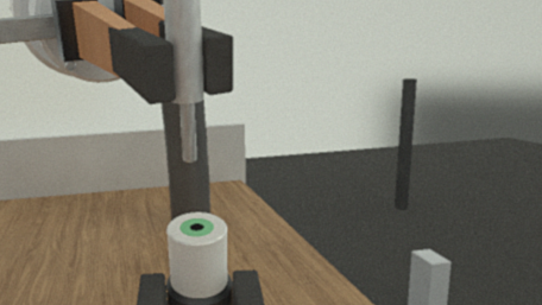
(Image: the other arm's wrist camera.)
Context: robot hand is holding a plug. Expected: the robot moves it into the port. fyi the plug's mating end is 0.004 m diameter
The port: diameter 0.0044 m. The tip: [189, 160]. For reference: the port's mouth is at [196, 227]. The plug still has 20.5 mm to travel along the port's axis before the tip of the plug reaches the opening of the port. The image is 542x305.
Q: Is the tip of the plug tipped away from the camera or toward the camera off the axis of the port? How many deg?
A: Toward, 1°
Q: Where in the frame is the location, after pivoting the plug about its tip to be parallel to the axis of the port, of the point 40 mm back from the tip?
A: [183, 13]
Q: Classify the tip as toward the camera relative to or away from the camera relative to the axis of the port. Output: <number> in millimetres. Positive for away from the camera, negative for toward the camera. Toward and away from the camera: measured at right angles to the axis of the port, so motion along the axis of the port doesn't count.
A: 2.6
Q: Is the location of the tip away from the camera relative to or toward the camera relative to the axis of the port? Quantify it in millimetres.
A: Away, 2.6 mm
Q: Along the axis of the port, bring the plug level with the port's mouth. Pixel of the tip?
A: [192, 222]
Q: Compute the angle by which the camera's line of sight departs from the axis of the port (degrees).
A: 58°
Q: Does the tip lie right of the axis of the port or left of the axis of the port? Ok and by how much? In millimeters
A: Left, 1.2 mm
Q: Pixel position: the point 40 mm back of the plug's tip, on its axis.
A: [182, 13]
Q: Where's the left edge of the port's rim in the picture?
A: [189, 227]
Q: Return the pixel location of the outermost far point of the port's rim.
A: [196, 223]
